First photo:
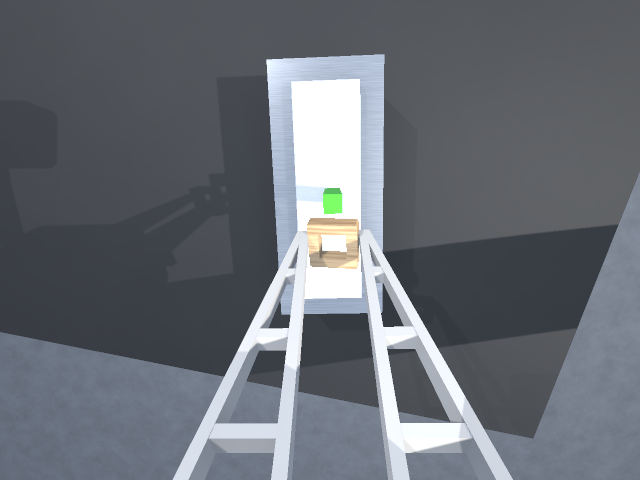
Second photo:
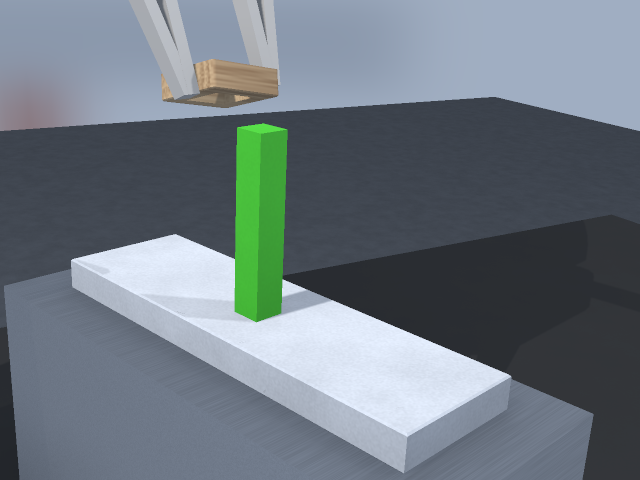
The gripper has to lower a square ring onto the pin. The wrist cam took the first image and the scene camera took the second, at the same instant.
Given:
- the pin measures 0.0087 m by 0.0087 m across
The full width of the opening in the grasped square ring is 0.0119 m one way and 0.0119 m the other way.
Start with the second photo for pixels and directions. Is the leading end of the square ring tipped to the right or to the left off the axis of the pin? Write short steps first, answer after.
Leading end at (220, 98)
10 mm back along its center line: (218, 59)
If it were straight, that would be at (220, 58)
The difference has a component of 2.3 px to the left
At about 4.03 px/mm, that's 2.3 / 4.03 = 0.6 mm
Its back end leans asin(0.6 / 10) = 3° that way, so its leading end points to the right
Answer: Right

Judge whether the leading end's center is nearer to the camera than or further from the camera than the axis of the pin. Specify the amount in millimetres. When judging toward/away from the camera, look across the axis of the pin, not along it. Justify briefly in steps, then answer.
Leading end at (220, 98), pin at (262, 128)
Gap along the axis ≈ 5.0 mm
Pushed straight on, it lands at (220, 118)
Its miss has a component of 8.9 px further from the camera
Scale that way ≈ 0.8 px/mm
Offset = 8.9 / 0.8 = 11.1 mm
Answer: 11.1 mm further

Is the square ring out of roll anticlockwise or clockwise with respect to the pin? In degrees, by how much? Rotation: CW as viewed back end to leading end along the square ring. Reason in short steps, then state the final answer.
Across its leading end, its midline runs from (186, 94) to (252, 102)
Matched to the pin, that would run from (186, 94) to (252, 102)
So it's rolled about 0°
Answer: 0°

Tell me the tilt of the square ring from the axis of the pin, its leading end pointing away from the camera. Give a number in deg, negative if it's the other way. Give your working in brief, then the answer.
If it were straight, the square ring would be seen about 80° from end-on
It's seen about 100° from end-on
Its back end leans 100 - 80 = 20° further from the camera, so its leading end points nearer to the camera
Answer: -20

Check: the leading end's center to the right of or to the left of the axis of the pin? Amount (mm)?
10.4 mm left

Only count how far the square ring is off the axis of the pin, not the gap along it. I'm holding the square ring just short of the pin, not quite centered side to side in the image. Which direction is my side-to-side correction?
Rightward.
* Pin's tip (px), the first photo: (332, 204)
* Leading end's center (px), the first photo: (335, 239)
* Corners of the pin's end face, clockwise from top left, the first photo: (322, 194), (342, 194), (342, 213), (323, 214)
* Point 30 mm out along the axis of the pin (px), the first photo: (333, 212)
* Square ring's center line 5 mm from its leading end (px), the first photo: (333, 245)
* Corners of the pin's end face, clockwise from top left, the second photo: (236, 127), (263, 123), (287, 129), (260, 133)
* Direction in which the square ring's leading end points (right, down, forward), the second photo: [0.04, 1.00, -0.01]
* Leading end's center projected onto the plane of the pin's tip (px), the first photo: (334, 237)

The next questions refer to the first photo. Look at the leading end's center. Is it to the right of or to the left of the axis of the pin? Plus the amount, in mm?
1.1 mm right

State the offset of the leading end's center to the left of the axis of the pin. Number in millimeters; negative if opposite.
-1.1
